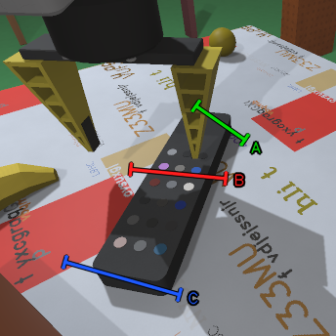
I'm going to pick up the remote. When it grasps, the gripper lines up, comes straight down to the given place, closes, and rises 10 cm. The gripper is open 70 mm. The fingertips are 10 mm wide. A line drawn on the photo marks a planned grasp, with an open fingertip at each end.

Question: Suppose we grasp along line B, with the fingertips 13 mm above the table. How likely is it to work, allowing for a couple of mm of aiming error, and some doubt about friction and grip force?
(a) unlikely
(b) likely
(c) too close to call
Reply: b
